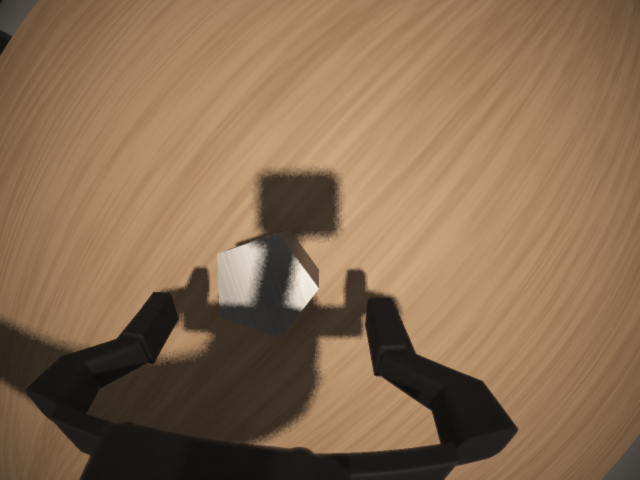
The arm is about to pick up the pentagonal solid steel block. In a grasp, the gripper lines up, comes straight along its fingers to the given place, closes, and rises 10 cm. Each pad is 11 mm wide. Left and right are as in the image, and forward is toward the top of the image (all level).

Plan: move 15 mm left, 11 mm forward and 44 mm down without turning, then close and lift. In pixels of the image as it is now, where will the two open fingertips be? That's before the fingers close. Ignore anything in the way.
(184, 263) and (324, 265)

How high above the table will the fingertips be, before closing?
13 mm

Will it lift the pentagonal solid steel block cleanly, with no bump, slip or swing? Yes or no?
Yes
